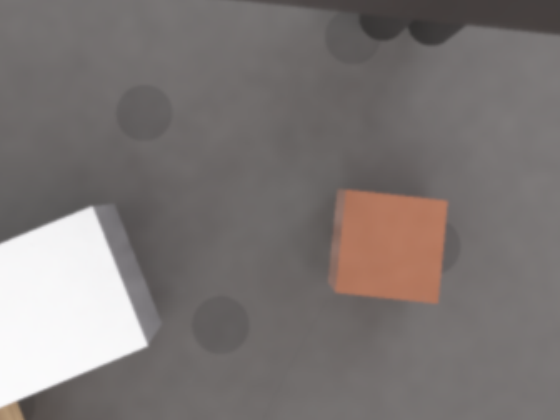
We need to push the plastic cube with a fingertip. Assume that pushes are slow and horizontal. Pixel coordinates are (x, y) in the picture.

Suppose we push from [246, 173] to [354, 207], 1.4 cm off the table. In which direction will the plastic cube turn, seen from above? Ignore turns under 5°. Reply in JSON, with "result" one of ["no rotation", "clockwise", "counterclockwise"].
{"result": "clockwise"}
